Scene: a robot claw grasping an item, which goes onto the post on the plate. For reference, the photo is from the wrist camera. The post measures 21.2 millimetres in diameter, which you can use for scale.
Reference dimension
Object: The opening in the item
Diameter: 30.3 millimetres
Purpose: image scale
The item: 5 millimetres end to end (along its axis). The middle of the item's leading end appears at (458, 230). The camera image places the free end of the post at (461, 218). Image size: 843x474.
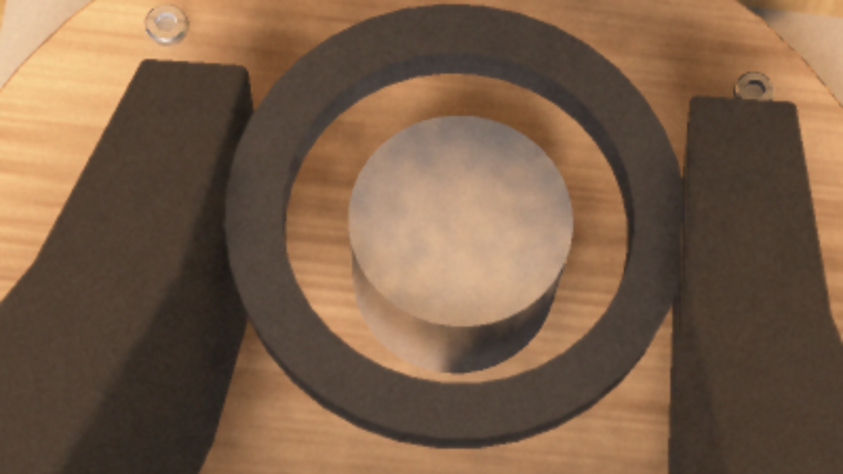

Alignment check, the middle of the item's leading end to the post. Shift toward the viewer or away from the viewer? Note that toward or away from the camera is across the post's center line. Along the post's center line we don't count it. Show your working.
Leading end at (458, 230), post at (461, 218)
Gap along the axis ≈ 8.9 mm
Pushed straight on, it lands at (455, 260)
Its miss has a component of 42.3 px toward the viewer
Scale that way ≈ 10.04 px/mm
Offset = 42.3 / 10.04 = 4.2 mm
=> Away
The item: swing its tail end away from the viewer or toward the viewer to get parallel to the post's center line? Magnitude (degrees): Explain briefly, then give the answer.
If it were straight, the item would be seen about 19° from end-on
It's seen about 19° from end-on
Its tail end leans 19 - 19 = 0°
=> 0 degrees
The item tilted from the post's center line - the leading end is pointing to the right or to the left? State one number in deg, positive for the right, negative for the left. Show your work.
Leading end at (458, 230)
10 mm back along its center line: (463, 191)
If it were straight, that would be at (463, 191)
The difference has a component of 0.2 px to the right
At about 12.08 px/mm, that's 0.2 / 12.08 = 0.0 mm
Its tail end leans asin(0.0 / 10) = 0° that way
=> 0
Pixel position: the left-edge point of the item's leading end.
(232, 203)
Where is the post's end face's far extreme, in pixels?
(473, 116)
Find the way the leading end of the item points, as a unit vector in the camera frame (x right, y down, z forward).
[-0.14, 0.30, 0.94]
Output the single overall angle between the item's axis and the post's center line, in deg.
0 degrees
